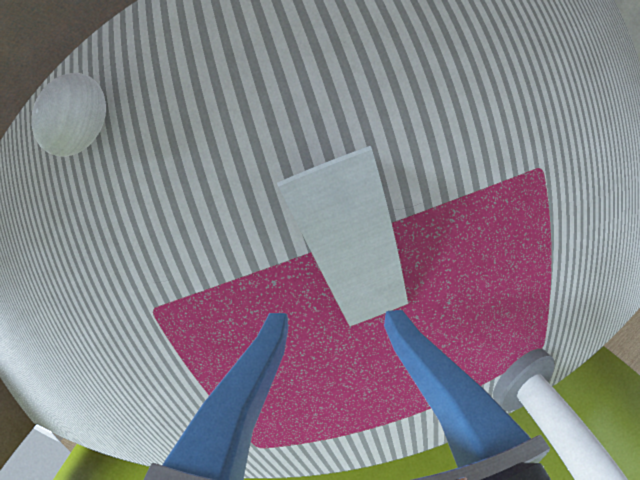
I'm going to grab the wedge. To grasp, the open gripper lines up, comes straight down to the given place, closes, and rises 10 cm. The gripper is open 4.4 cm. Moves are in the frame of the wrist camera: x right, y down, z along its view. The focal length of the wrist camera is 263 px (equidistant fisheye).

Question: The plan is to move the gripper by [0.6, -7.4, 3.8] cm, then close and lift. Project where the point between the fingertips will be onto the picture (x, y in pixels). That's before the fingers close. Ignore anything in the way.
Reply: [342, 176]

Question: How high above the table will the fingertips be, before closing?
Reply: 1.9 cm

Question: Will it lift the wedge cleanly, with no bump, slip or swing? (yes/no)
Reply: no
